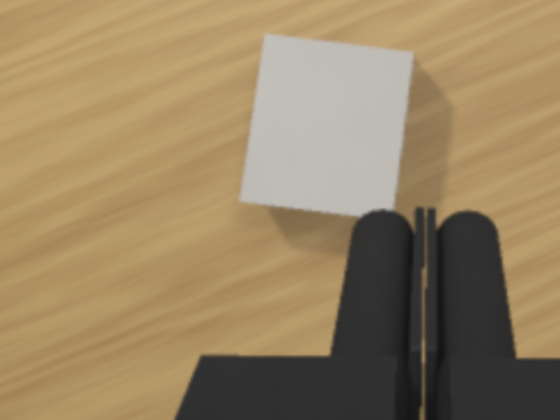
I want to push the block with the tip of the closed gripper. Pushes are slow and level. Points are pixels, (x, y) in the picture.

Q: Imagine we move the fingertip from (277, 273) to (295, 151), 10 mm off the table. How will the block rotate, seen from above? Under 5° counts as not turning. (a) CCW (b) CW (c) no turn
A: b
